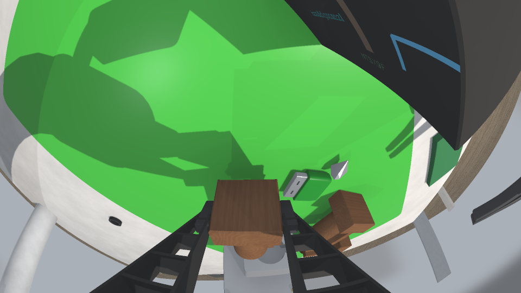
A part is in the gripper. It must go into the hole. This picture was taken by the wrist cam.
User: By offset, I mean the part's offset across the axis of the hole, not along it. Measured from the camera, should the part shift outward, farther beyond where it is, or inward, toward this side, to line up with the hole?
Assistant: Outward
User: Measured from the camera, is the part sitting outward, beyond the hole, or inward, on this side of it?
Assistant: Inward
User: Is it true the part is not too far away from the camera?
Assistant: Yes
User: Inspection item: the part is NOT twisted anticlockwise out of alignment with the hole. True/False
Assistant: True
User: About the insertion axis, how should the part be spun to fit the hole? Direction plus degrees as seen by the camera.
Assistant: CCW 4°
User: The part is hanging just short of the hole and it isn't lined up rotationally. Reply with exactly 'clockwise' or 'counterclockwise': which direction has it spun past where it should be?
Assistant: clockwise
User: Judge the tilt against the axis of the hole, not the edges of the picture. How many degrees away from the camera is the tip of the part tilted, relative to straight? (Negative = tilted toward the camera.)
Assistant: -3°
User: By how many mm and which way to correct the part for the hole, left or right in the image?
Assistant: 19.1 mm right
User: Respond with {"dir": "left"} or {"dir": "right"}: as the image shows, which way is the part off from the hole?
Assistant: {"dir": "left"}
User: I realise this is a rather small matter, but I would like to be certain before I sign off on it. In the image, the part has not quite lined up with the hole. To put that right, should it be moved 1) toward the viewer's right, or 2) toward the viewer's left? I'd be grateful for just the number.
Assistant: 1
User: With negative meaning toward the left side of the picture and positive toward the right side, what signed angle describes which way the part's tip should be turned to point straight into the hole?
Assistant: -6°
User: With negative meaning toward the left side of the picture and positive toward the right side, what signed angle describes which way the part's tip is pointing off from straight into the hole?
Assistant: +6°
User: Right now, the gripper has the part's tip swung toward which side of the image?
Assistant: Right
